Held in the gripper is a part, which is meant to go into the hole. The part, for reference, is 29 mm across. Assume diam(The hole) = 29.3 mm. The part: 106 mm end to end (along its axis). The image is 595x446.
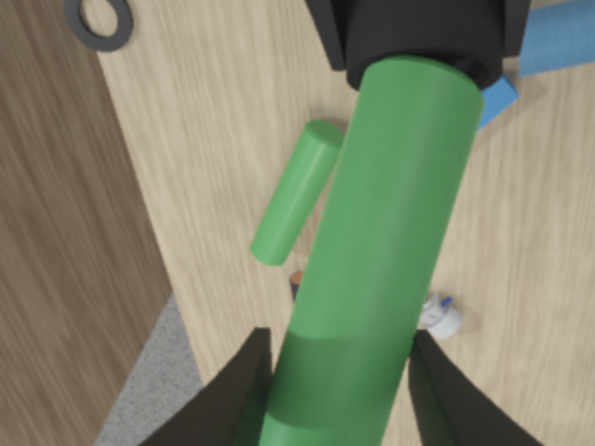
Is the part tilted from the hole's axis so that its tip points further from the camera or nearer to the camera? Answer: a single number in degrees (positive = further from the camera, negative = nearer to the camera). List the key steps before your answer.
If it were straight, the part would be seen about 72° from end-on
It's seen about 67° from end-on
Its rear end leans 72 - 67 = 5° nearer to the camera, so its tip points further from the camera
=> +5
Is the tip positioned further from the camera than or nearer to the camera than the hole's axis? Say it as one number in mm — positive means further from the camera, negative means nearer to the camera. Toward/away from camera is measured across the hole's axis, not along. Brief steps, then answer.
Tip at [426, 83], hole at [422, 78]
Gap along the axis ≈ 3.7 mm
Pushed straight in, it lands at [426, 67]
Its miss has a component of 10.4 px nearer to the camera
Scale that way ≈ 1.47 px/mm
Offset = 10.4 / 1.47 = 7.1 mm
=> -7.1
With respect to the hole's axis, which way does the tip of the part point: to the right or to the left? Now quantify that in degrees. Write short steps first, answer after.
Tip at [426, 83]
50 mm back along its center line: [363, 288]
If it were straight, that would be at [422, 297]
The difference has a component of 57.7 px to the left
At about 4.27 px/mm, that's 57.7 / 4.27 = 13.5 mm
Its rear end leans asin(13.5 / 50) = 16° that way, so its tip points to the right
=> 16° right
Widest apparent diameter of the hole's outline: 121 px
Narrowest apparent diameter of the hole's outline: 41 px
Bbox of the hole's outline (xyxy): [363, 55, 483, 97]
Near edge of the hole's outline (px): [422, 55]
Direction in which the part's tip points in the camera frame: [0.29, -0.96, 0.01]
